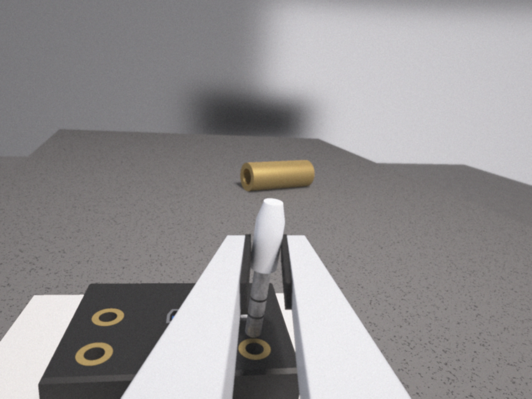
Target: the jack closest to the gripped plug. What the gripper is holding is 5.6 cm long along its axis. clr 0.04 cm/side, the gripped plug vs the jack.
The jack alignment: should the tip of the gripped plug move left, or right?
right
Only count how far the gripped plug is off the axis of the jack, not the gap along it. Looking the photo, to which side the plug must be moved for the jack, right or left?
Right
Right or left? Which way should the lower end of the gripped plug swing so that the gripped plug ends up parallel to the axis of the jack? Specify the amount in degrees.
3° right
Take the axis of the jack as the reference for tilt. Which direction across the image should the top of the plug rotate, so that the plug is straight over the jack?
Left
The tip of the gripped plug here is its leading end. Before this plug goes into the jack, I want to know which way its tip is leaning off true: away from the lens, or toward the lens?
Away from the lens
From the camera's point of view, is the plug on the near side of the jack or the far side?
The far side.
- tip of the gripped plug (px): (252, 333)
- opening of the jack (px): (254, 348)
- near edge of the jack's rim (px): (254, 354)
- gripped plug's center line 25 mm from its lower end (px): (261, 278)
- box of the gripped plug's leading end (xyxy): [247, 330, 258, 337]
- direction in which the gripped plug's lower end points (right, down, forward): [-0.14, 0.94, 0.32]
